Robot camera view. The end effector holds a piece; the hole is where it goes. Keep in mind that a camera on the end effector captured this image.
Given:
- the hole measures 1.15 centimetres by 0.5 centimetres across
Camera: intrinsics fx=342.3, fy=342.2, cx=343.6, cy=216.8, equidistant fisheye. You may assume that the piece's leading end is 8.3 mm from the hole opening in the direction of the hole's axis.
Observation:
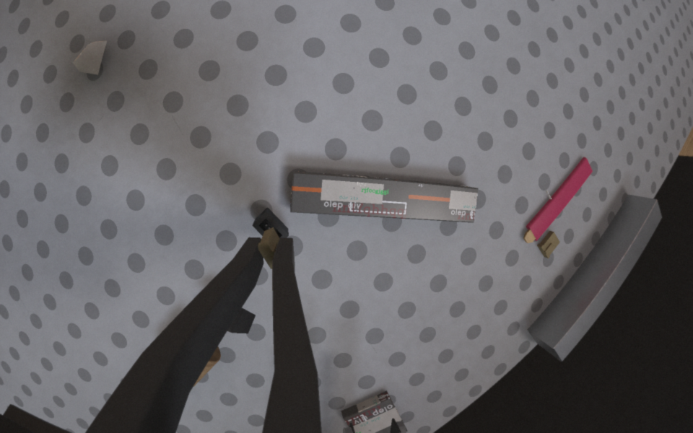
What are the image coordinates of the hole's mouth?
(270, 230)

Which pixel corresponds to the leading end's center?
(274, 238)

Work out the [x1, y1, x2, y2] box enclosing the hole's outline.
[258, 218, 282, 242]

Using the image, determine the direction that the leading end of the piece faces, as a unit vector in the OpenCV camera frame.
[0.00, -0.42, 0.91]

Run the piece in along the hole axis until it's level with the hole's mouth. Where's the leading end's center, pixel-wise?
(275, 234)

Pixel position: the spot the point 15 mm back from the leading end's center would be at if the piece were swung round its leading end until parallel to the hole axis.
(274, 247)

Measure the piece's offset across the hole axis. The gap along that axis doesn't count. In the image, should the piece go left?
Yes

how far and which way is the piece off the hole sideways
2.2 mm right

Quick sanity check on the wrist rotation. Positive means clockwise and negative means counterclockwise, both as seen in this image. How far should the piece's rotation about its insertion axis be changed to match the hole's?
-17°

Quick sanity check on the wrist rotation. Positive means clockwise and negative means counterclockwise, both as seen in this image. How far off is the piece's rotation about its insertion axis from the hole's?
17°

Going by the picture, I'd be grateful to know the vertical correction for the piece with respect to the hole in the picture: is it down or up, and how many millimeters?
Up, 2.3 mm

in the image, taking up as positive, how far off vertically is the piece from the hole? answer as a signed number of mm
-2.3 mm

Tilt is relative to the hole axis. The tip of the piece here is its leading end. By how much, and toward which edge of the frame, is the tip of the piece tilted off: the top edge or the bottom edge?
15° toward the top edge

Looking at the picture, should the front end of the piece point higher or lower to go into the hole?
lower

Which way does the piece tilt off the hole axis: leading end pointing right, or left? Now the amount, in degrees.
Right, 9 degrees

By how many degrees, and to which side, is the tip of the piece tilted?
9° to the right

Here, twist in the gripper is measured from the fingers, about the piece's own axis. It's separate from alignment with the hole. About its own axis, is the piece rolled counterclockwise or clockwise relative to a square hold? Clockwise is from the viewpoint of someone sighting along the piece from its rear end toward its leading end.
Counterclockwise

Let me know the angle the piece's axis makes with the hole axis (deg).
18 degrees
